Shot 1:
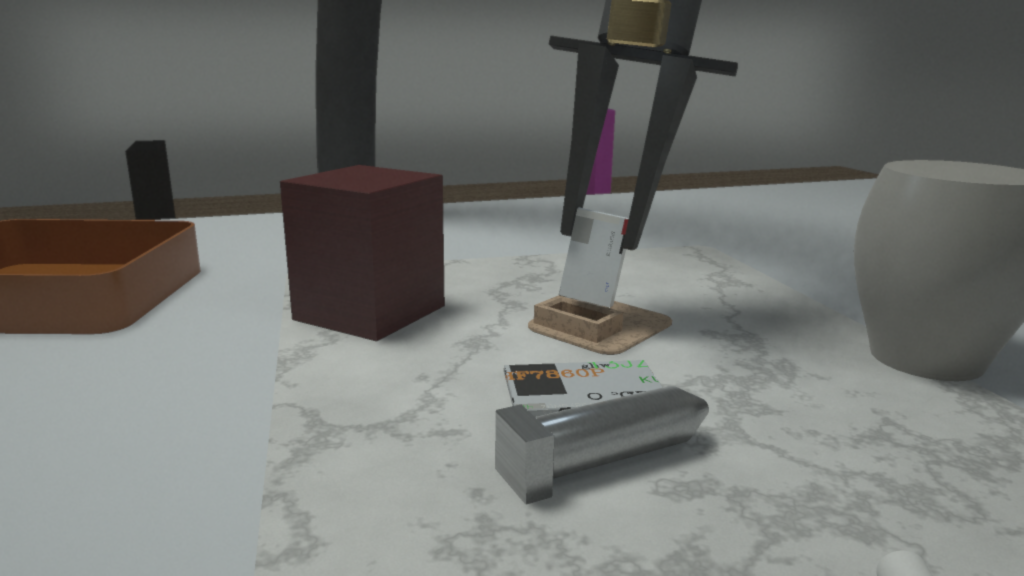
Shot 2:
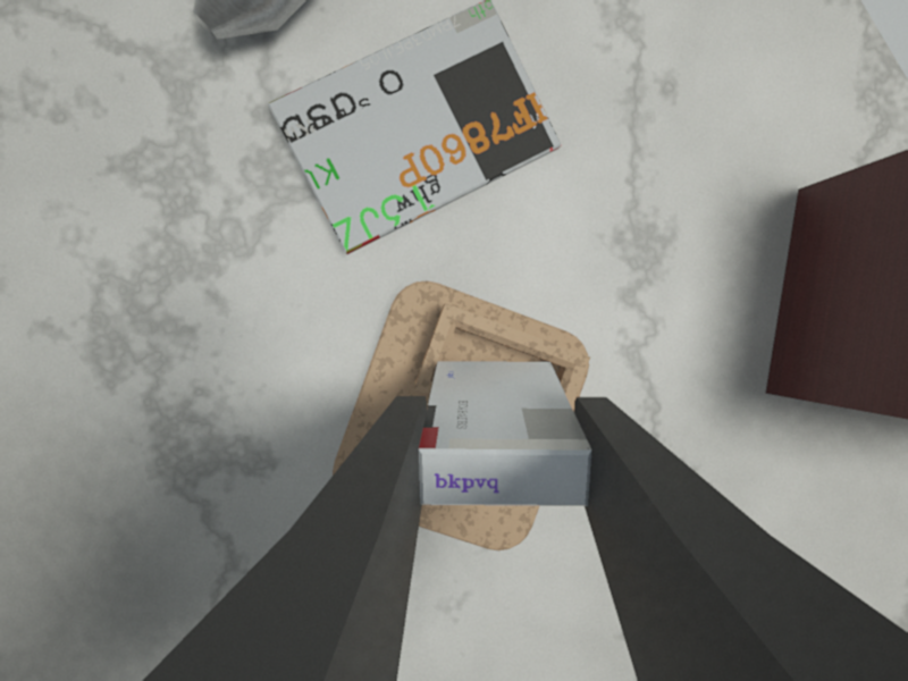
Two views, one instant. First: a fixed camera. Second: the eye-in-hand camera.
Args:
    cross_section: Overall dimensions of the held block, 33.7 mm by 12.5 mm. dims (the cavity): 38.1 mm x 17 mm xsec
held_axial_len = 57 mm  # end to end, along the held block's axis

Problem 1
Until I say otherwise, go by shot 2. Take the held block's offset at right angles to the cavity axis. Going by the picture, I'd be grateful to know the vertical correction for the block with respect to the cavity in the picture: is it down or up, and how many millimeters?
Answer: Up, 2 mm
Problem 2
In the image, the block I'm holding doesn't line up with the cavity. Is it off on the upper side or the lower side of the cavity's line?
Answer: lower
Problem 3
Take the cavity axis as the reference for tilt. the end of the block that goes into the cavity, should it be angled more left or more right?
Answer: left
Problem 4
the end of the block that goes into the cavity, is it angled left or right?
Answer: right
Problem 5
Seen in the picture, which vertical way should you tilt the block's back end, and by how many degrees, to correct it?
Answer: Up, 14°
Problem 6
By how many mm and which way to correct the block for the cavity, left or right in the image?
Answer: 4 mm right
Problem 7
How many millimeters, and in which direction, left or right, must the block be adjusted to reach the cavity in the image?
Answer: 4 mm, right
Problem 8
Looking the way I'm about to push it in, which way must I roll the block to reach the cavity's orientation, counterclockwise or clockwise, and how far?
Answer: Clockwise, 21°.
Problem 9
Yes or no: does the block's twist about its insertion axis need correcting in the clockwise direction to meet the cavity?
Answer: Yes
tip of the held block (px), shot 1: (585, 301)
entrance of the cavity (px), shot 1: (578, 308)
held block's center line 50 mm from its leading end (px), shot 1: (603, 224)
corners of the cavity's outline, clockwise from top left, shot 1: (546, 304), (562, 298), (610, 312), (595, 319)
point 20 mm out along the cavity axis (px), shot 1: (579, 278)
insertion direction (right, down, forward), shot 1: [-0.01, 0.95, 0.32]
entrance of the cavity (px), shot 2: (503, 372)
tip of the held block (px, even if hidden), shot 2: (493, 380)
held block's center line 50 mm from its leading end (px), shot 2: (502, 461)
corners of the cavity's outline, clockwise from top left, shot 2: (456, 326), (568, 368), (549, 417), (437, 377)
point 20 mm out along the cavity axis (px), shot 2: (516, 379)
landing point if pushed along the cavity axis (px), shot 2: (490, 378)
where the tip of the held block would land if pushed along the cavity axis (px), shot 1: (585, 308)
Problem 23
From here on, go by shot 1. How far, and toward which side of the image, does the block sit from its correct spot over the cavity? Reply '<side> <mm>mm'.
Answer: right 4mm
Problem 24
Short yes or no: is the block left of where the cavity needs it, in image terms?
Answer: No
